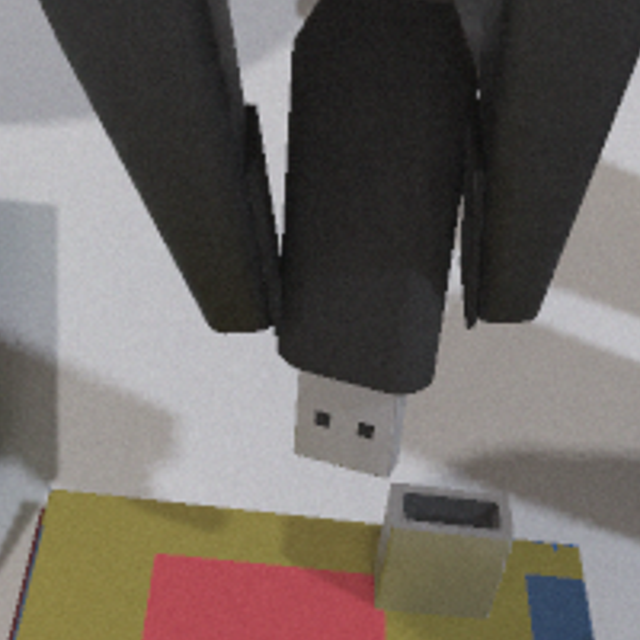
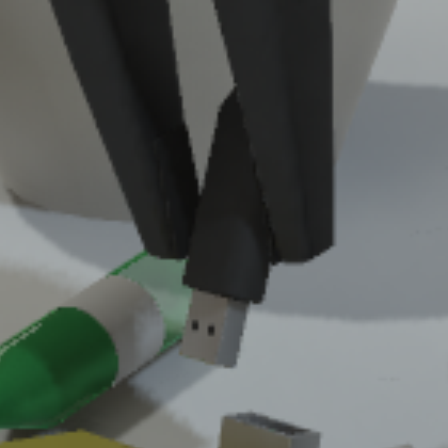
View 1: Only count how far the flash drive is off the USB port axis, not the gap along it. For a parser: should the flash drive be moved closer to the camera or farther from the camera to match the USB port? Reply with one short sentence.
It should be moved farther from the camera.

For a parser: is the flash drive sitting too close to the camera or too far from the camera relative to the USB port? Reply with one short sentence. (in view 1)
It is too close to the camera.

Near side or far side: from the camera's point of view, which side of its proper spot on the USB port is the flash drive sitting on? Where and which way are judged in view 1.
Near side

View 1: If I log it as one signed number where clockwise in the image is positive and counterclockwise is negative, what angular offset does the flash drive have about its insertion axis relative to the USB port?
19°

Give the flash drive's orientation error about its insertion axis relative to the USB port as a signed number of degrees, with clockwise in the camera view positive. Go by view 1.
19°

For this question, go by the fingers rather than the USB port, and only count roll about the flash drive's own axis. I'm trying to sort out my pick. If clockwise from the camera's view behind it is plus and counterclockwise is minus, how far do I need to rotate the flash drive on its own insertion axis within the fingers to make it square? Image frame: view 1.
-19°

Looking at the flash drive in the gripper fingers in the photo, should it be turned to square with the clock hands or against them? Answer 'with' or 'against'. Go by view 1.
against

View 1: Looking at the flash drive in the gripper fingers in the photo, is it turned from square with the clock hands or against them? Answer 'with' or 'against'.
with

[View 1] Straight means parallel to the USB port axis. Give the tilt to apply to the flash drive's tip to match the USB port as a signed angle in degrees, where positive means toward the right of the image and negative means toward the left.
-3°

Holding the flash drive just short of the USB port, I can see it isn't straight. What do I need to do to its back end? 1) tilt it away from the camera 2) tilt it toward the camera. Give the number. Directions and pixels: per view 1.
2

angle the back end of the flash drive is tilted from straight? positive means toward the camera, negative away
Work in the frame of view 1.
-10°

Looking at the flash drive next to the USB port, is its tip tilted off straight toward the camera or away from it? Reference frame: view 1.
Its tip is tilted off toward the camera.

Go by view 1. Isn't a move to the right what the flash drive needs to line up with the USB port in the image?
Yes

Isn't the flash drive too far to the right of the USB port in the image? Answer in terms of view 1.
No
